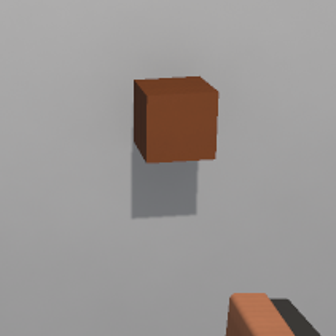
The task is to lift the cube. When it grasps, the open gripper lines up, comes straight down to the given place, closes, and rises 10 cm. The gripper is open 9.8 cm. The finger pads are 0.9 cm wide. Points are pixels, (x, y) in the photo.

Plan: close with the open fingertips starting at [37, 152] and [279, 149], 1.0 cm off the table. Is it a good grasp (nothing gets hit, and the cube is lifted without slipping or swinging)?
Yes
